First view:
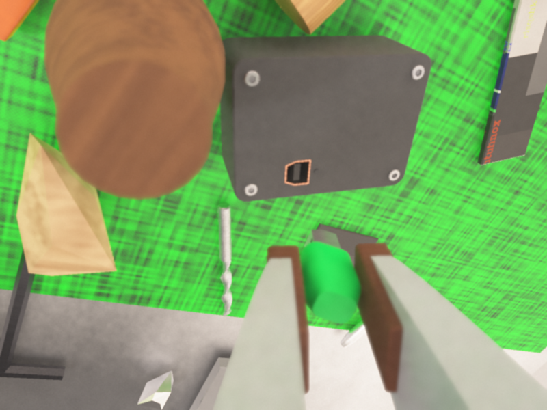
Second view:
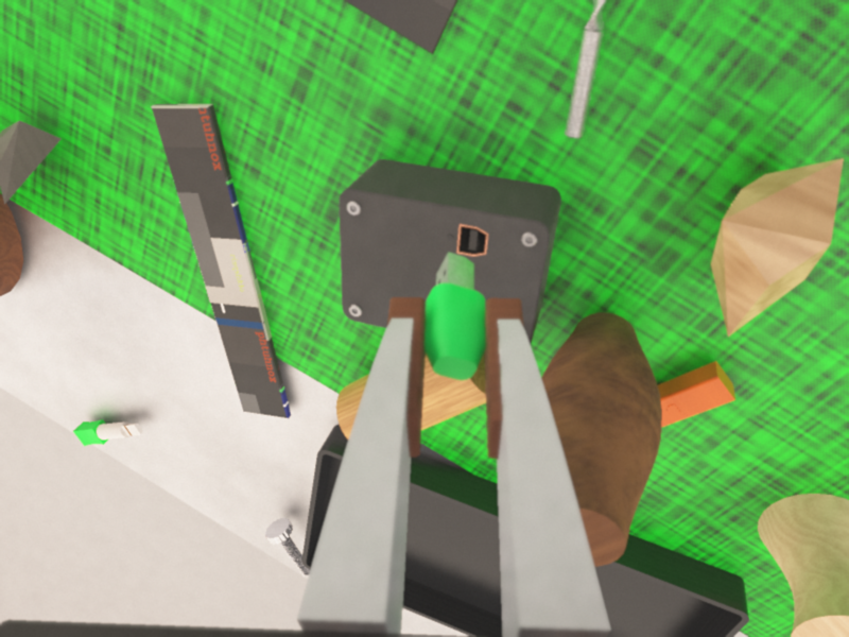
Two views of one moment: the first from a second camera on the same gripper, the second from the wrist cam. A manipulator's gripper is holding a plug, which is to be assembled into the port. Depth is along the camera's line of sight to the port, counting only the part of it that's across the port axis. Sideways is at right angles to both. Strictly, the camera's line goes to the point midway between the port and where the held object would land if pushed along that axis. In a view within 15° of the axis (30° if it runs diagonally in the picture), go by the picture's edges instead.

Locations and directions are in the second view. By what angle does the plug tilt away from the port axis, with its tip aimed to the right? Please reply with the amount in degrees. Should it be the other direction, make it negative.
-18
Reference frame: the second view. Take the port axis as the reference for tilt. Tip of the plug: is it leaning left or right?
Left.
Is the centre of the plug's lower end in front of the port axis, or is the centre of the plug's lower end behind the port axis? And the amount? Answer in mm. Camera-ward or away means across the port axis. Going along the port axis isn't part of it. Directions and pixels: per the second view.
7.3 mm in front
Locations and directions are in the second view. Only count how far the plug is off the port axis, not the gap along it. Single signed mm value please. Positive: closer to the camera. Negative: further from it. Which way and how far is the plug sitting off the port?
7.3
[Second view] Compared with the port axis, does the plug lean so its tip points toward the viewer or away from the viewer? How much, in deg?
7 deg toward
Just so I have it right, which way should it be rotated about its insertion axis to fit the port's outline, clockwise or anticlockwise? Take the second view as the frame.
Anticlockwise
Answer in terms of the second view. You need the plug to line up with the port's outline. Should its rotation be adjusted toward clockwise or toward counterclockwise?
It should be adjusted toward counterclockwise.
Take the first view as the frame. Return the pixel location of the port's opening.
(297, 173)
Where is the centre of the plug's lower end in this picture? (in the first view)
(319, 241)
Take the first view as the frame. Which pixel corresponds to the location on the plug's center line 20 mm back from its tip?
(327, 277)
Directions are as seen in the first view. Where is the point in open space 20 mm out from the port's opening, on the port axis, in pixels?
(317, 204)
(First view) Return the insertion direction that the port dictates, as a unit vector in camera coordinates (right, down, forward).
[-0.25, -0.54, 0.80]
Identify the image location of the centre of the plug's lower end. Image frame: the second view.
(455, 266)
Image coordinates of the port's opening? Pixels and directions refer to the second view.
(472, 241)
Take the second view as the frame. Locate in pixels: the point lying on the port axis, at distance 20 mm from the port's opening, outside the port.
(455, 273)
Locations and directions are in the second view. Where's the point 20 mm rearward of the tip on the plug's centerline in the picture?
(455, 325)
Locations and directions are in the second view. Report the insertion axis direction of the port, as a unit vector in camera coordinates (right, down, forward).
[0.29, -0.53, 0.80]
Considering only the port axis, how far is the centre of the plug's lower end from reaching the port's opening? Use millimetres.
28.8 mm
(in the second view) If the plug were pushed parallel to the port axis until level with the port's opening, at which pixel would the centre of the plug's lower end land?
(481, 220)
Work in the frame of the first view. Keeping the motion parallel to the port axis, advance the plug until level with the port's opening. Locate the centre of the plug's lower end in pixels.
(291, 191)
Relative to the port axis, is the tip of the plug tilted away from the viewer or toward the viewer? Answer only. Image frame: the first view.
away
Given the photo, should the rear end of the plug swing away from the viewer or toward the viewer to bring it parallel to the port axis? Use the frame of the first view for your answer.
away
